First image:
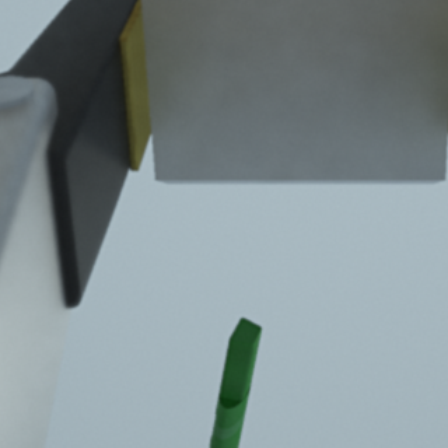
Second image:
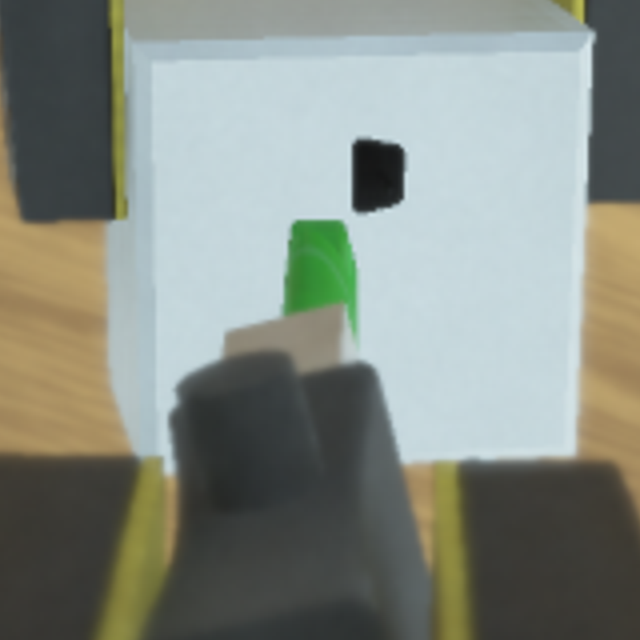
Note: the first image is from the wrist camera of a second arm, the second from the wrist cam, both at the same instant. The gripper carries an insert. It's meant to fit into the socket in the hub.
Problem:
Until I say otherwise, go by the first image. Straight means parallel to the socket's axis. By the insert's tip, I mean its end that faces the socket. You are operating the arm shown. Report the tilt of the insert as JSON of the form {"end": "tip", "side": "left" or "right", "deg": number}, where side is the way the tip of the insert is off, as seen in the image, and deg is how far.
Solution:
{"end": "tip", "side": "right", "deg": 10.6}
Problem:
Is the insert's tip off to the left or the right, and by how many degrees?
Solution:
The right, 10.6°
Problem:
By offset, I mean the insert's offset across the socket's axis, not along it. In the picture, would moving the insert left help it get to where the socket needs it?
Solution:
No
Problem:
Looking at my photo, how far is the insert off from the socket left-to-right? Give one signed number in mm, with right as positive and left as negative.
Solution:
-7.9 mm
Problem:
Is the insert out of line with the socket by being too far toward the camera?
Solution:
Yes
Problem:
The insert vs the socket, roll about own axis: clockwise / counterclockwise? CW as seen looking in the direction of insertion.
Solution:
Counterclockwise
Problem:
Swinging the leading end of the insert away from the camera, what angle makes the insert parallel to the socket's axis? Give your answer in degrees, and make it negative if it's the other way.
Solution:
+0.8
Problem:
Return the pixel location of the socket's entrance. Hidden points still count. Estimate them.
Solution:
(309, 147)
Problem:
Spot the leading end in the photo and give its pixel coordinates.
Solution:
(246, 331)
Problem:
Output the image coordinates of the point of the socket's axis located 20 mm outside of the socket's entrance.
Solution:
(310, 290)
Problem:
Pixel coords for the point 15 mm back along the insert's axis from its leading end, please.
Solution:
(228, 423)
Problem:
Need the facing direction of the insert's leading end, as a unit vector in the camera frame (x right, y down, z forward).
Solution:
[0.18, -0.91, -0.38]
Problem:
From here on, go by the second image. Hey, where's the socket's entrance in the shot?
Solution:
(378, 175)
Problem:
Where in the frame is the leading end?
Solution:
(325, 254)
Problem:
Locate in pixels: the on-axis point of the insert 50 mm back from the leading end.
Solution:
(304, 560)
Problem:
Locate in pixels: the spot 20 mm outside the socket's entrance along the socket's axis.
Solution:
(438, 250)
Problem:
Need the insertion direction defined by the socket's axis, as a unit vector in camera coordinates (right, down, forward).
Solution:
[-0.17, -0.38, 0.91]
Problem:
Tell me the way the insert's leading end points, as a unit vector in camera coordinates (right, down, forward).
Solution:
[0.02, -0.39, 0.92]
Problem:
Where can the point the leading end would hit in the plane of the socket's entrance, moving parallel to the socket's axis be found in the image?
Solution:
(263, 158)
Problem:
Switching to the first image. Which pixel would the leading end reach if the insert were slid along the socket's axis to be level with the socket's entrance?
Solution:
(240, 153)
